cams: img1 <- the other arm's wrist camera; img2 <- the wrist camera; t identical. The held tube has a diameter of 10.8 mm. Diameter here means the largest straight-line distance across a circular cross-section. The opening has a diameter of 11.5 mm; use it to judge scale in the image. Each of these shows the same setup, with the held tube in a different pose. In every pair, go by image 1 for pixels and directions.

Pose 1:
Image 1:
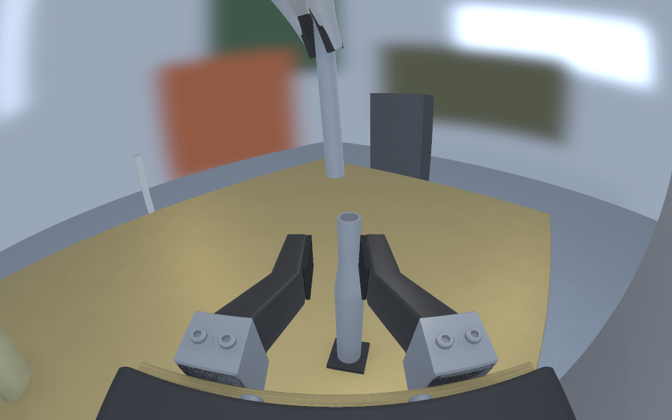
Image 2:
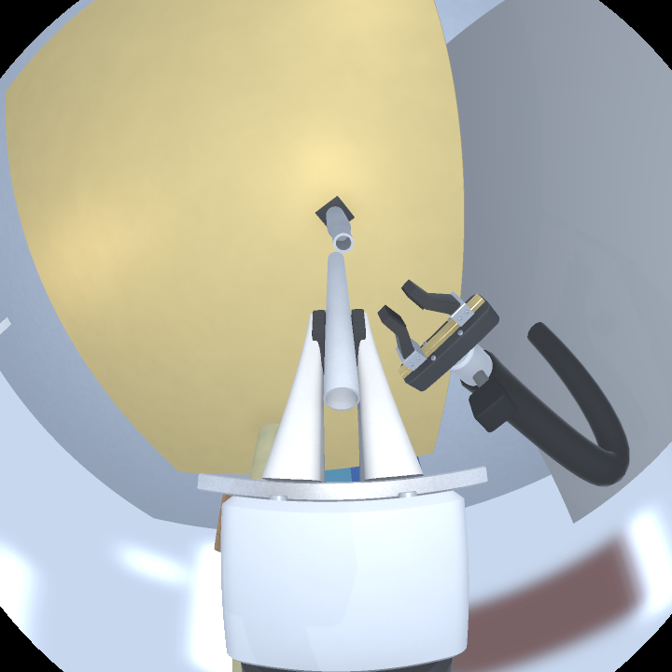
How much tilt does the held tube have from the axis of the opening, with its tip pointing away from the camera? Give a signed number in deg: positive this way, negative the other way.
0

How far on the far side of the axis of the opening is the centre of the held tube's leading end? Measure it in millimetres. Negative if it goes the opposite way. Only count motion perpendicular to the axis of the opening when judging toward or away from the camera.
2

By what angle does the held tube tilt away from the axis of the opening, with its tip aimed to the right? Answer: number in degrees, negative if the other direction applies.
3
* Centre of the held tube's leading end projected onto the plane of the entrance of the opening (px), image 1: (336, 215)

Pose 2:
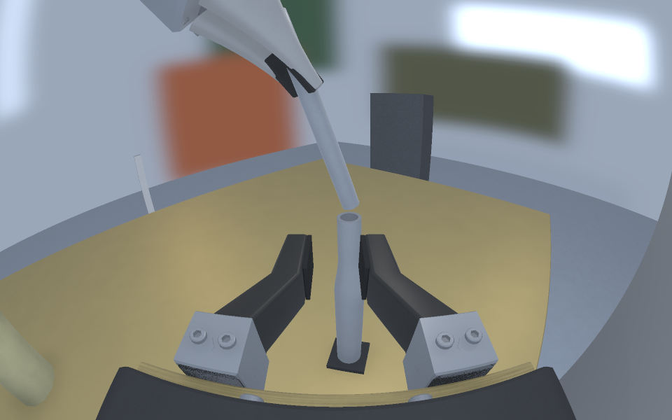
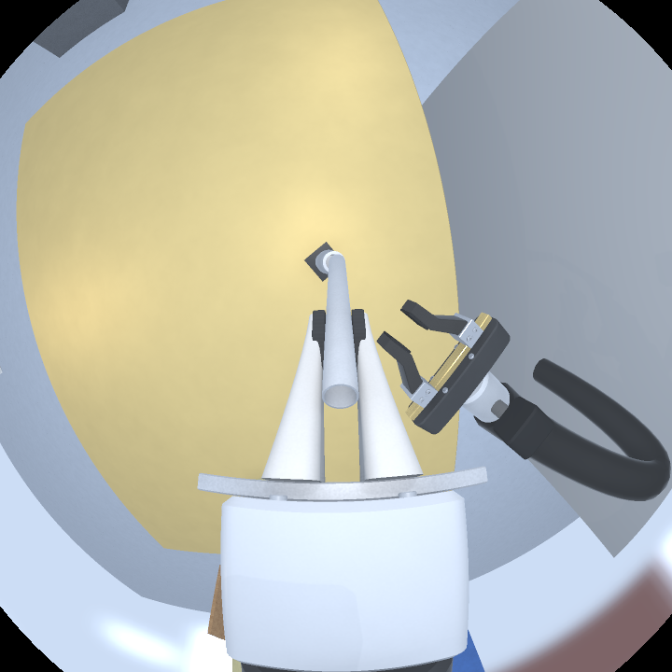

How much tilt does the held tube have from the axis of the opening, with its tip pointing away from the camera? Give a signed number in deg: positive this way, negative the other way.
8

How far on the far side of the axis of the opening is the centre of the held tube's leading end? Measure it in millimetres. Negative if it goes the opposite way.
-1

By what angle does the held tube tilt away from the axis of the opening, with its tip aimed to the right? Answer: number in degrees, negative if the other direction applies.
17
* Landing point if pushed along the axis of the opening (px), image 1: (350, 217)

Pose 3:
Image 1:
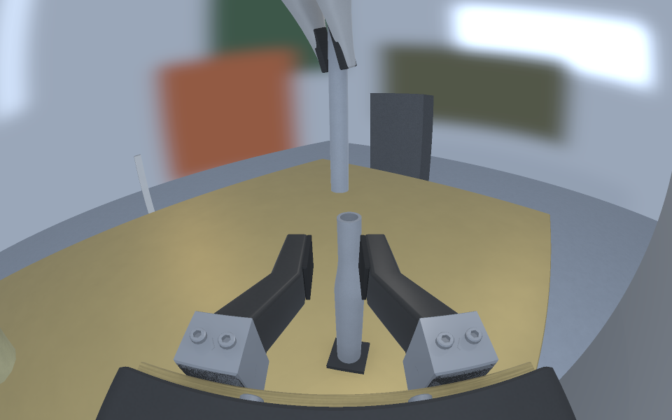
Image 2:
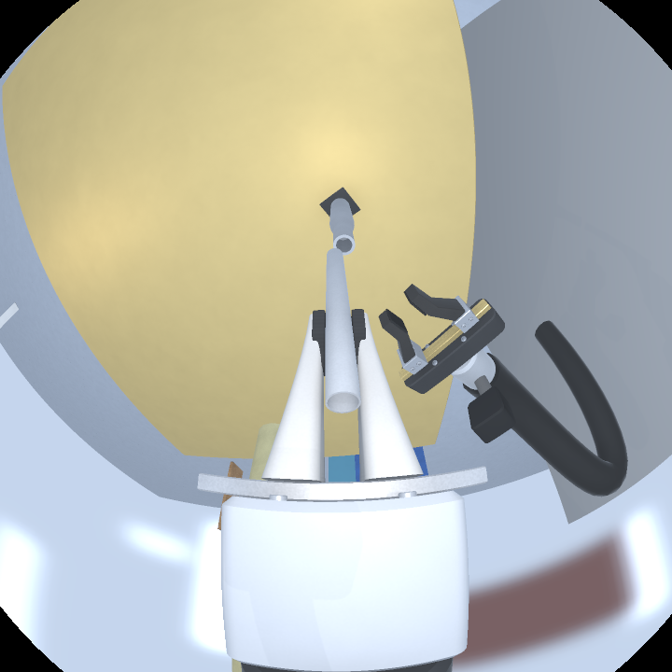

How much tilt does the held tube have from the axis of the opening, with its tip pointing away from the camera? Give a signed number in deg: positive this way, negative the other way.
1

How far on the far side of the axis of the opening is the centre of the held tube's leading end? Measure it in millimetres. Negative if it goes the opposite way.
4

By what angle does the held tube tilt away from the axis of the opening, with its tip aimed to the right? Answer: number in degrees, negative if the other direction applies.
-1
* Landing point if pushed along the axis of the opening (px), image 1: (340, 214)

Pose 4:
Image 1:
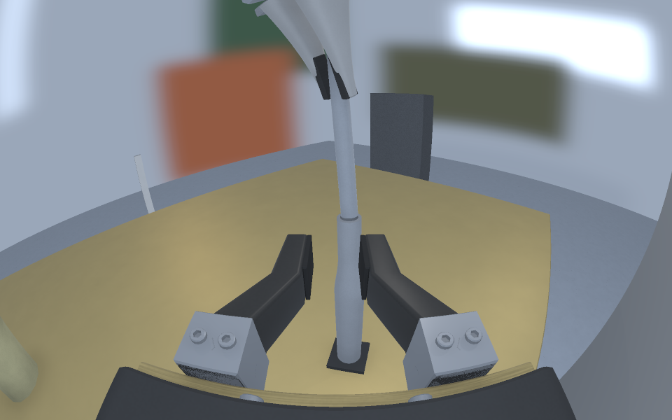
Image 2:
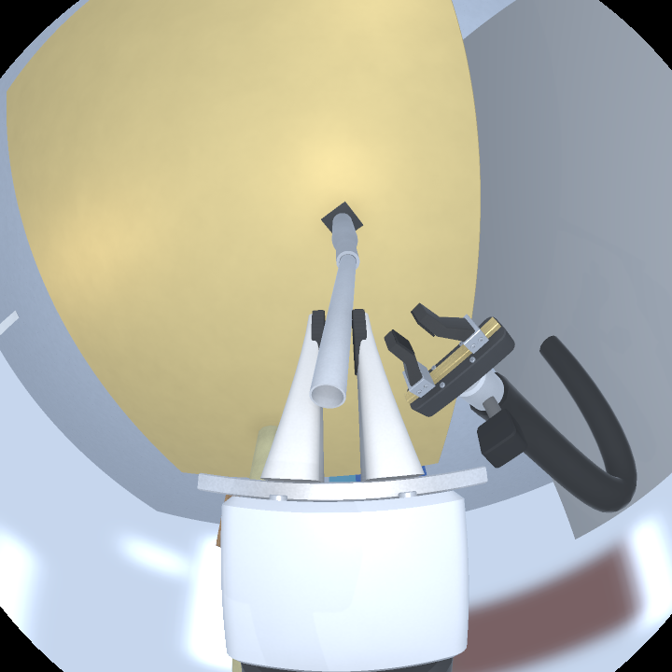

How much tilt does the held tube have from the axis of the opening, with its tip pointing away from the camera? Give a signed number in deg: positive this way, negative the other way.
-4

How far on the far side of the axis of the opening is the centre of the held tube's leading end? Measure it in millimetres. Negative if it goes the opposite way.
0

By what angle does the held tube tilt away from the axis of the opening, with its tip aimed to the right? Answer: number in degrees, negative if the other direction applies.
3
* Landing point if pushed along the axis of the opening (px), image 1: (349, 216)

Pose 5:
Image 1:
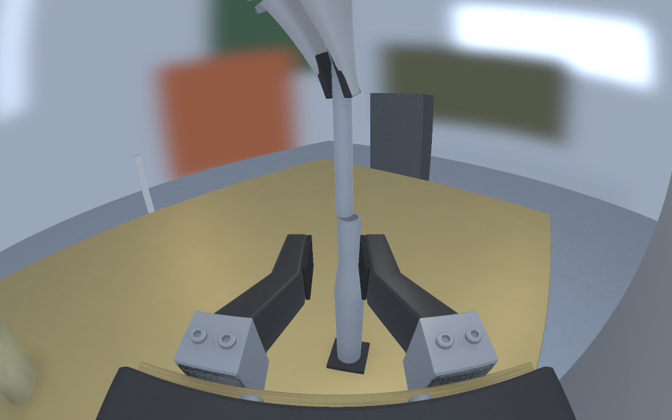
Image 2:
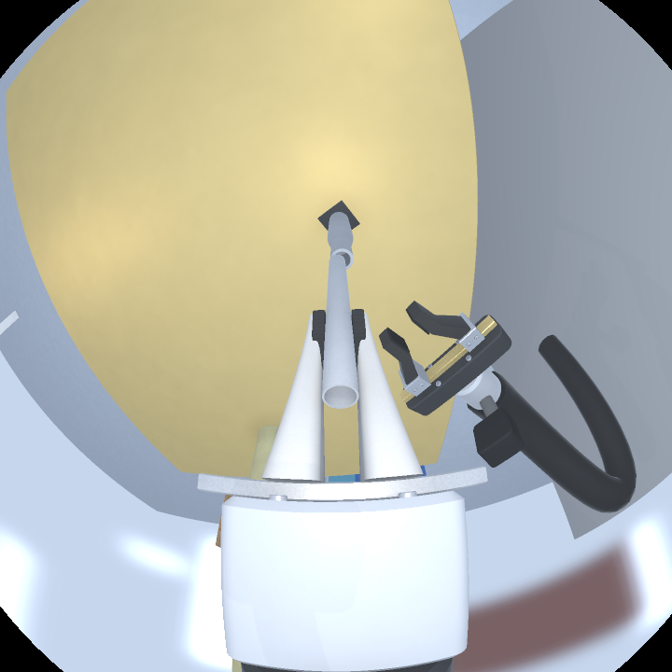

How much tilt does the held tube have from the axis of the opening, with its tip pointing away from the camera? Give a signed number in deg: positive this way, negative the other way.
0

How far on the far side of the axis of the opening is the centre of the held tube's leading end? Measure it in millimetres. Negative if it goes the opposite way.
2

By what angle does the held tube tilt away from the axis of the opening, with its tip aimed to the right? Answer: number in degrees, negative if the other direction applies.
0
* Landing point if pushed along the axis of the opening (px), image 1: (344, 215)

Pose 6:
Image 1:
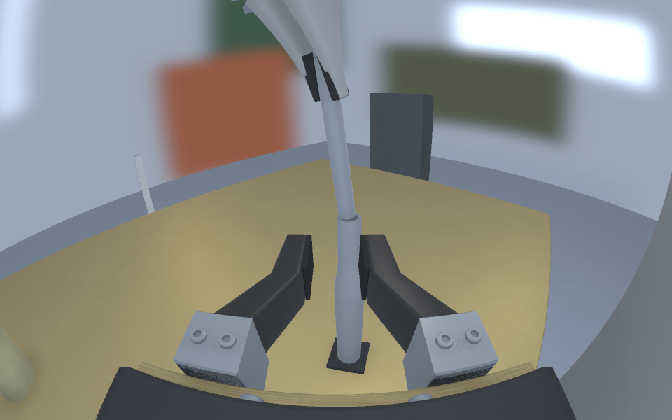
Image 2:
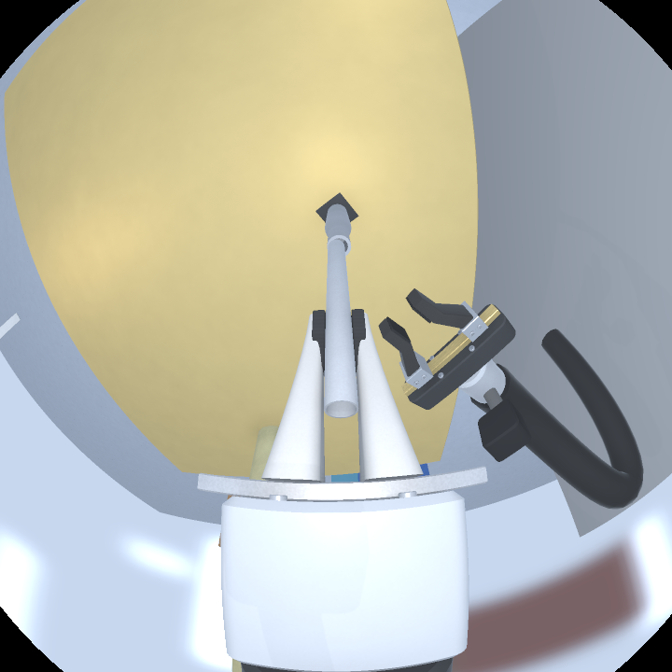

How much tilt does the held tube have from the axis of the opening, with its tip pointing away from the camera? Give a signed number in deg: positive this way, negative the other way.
6

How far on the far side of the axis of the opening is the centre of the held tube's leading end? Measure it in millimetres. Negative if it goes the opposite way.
1

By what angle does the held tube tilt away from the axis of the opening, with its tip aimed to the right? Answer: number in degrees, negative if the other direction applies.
6
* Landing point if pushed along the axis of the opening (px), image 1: (347, 216)
